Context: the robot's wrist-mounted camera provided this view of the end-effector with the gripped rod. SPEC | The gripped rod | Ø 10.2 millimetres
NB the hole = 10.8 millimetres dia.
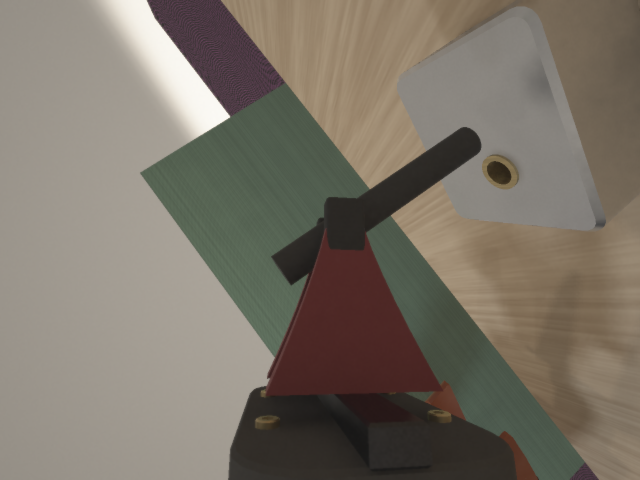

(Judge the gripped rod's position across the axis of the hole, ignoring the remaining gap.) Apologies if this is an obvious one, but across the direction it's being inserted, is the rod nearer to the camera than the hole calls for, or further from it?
nearer
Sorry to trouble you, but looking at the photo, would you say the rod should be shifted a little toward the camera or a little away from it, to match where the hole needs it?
away
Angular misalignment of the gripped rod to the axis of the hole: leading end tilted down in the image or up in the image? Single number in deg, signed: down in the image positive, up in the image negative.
2
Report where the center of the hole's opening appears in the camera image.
[498, 173]
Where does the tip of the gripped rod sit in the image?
[468, 141]
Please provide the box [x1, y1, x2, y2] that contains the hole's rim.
[486, 161, 511, 184]
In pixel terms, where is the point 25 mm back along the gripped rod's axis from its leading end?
[409, 181]
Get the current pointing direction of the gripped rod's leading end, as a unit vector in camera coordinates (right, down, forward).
[0.81, -0.56, 0.18]
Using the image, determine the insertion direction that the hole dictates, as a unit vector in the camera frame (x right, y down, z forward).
[0.79, -0.59, 0.19]
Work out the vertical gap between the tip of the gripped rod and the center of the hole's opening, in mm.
19.3
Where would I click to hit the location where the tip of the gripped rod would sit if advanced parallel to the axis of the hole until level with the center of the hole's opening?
[508, 111]
